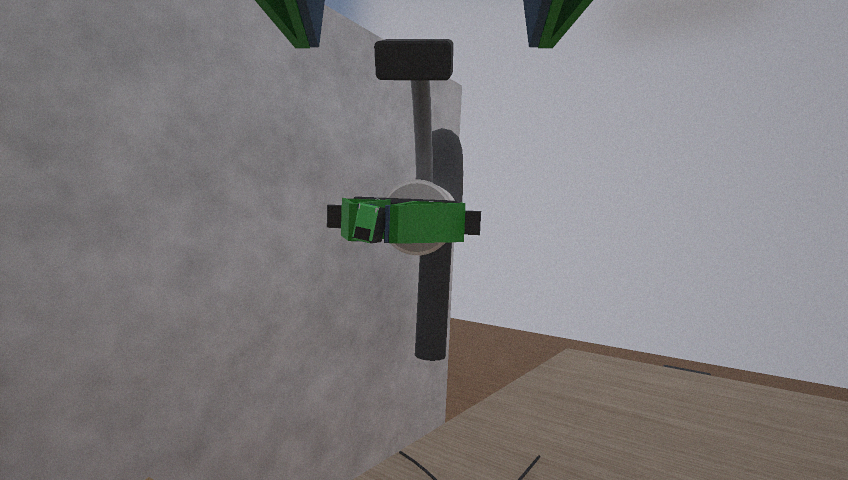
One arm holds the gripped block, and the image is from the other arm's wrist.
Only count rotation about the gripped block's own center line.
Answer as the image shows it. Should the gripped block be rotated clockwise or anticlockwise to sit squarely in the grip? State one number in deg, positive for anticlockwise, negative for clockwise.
10
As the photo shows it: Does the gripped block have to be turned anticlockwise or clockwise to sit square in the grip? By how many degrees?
10 degrees anticlockwise
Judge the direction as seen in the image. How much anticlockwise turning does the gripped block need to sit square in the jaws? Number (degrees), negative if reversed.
10
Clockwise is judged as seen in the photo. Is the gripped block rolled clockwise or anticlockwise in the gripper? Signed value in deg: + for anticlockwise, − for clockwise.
-10
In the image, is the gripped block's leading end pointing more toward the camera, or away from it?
toward
